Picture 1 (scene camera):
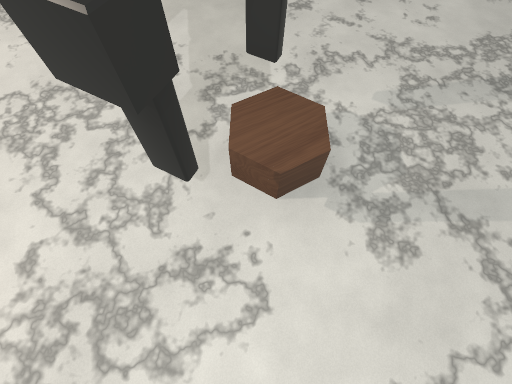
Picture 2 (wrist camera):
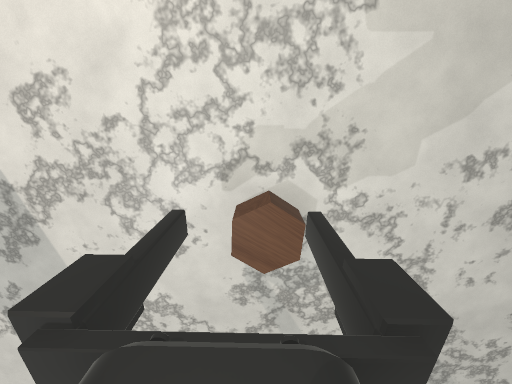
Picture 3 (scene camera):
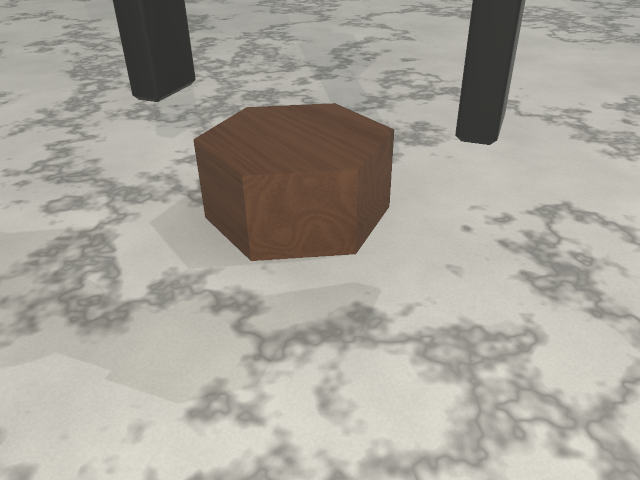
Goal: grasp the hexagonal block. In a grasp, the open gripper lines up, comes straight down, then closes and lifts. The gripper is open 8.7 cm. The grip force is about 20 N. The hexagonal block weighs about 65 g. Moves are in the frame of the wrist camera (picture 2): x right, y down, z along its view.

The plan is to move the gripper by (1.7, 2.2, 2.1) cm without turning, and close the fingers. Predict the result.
The fingers miss it, and close on air.

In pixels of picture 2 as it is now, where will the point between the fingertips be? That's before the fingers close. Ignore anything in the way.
(268, 245)

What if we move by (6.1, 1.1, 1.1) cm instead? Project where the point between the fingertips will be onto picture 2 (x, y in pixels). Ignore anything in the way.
(324, 234)

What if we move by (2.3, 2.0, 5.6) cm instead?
(271, 234)

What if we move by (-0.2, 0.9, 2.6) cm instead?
(245, 228)
